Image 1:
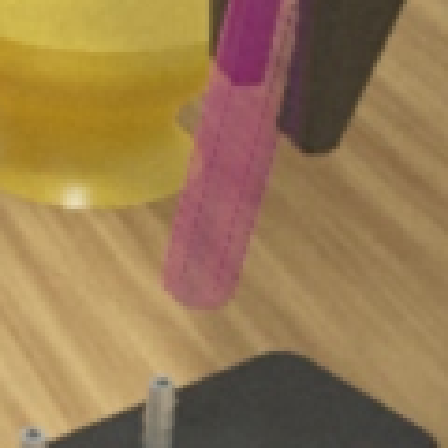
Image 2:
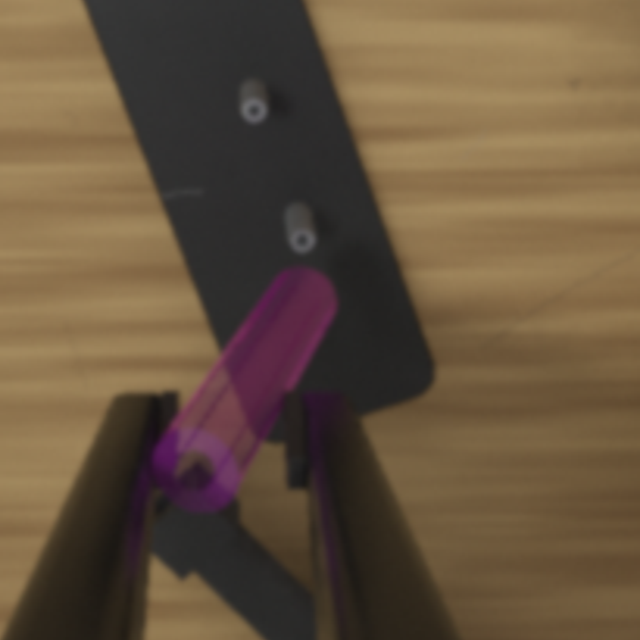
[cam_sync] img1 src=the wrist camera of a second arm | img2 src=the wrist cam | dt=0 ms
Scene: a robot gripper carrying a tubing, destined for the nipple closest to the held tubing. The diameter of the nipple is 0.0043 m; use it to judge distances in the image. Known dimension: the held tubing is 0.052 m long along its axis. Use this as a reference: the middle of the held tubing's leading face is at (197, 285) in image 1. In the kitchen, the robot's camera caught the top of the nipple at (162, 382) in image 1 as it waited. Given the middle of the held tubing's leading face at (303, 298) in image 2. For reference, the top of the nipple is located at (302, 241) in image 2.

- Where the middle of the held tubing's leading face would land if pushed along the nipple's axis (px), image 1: (188, 381)

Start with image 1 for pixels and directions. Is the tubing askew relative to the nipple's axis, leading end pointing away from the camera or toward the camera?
Away

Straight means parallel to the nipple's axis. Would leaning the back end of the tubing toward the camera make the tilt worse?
Yes
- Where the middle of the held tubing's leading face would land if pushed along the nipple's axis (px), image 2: (298, 262)
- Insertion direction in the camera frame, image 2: [0.00, -0.17, 0.98]

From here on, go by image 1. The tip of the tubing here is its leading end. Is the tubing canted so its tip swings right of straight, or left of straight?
Left

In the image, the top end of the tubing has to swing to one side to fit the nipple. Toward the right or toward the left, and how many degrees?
Toward the left, 6°
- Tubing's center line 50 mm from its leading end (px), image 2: (199, 462)

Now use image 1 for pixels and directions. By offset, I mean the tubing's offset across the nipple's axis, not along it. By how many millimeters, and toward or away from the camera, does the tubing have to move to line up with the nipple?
1 mm toward the camera.

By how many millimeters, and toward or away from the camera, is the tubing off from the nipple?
1 mm away from the camera.
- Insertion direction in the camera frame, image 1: [-0.02, 0.86, 0.52]
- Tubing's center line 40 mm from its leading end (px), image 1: (262, 42)
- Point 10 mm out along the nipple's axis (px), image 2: (306, 263)
